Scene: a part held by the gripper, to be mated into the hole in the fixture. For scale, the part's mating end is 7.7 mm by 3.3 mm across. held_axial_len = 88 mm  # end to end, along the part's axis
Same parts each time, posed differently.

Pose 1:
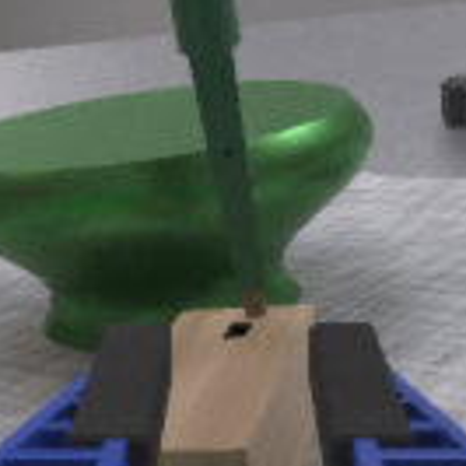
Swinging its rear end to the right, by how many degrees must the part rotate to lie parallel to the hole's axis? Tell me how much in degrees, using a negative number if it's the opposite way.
2
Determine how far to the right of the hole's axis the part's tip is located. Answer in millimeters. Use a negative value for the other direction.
3.5
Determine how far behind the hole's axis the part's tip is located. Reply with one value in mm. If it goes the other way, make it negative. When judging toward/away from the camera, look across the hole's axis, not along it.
-0.7
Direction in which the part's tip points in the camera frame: [0.16, 0.86, 0.49]

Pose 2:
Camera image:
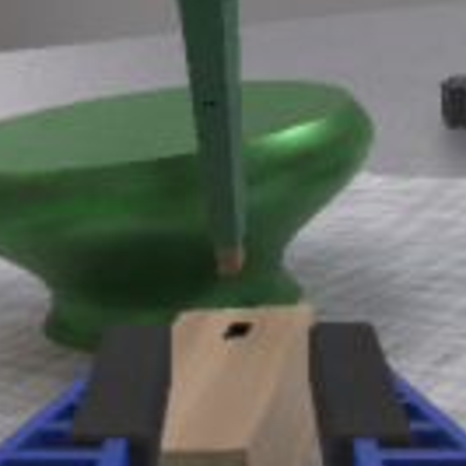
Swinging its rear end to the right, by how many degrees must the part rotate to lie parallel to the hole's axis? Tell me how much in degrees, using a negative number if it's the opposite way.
-3
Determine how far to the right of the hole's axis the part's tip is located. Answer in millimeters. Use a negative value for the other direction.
0.3
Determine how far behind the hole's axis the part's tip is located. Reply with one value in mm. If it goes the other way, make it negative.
4.6
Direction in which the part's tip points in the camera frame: [0.07, 0.88, 0.47]

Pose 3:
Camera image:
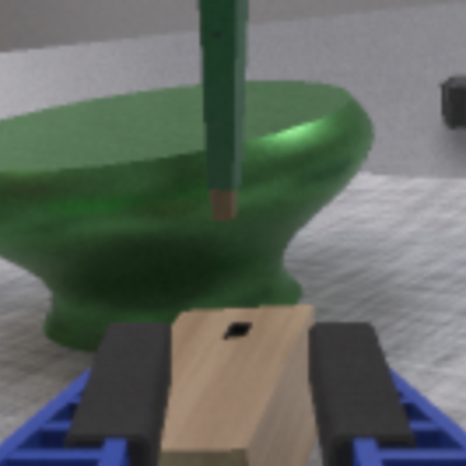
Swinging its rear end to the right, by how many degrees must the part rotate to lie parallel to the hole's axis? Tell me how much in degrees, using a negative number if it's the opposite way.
-7
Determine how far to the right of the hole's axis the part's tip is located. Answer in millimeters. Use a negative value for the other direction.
0.3
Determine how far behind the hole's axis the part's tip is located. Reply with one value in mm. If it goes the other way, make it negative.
5.7
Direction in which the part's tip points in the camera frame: [0.00, 0.95, 0.31]

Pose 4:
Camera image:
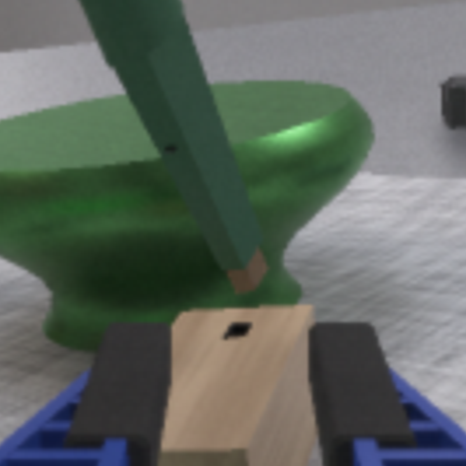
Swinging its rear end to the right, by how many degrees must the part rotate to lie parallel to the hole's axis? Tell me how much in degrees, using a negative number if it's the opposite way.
14
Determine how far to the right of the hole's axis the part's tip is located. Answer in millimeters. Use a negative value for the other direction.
3.7
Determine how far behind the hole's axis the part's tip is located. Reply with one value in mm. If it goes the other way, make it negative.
-3.8
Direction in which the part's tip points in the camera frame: [0.34, 0.71, 0.61]

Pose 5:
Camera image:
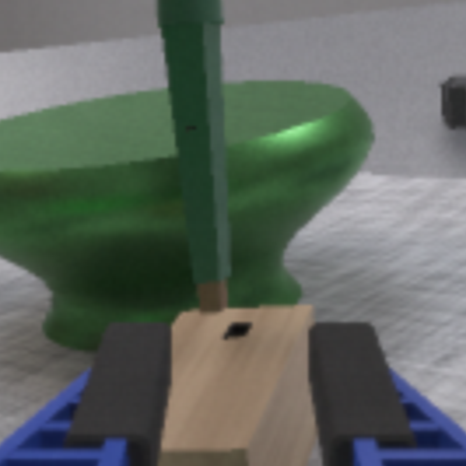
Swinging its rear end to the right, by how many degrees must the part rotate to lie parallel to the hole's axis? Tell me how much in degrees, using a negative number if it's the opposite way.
-3
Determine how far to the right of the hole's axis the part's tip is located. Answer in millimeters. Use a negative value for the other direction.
-3.4
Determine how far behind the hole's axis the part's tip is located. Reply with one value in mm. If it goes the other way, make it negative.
-3.5
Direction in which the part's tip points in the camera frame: [0.08, 0.97, 0.22]

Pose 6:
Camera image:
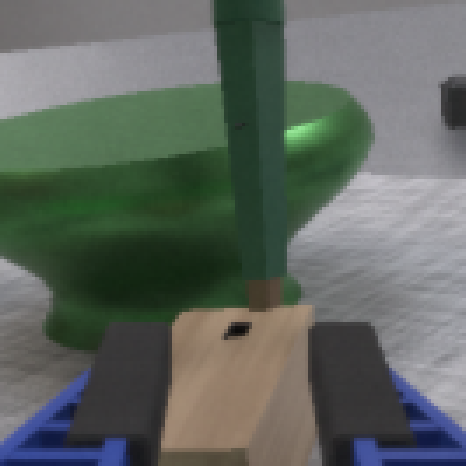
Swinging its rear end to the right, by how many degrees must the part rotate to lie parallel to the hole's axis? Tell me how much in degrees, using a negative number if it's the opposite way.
-4
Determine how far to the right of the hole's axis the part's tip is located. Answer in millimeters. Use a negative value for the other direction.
5.4
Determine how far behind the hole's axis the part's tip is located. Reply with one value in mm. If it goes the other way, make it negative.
-4.2
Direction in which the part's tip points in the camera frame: [0.06, 0.98, 0.17]
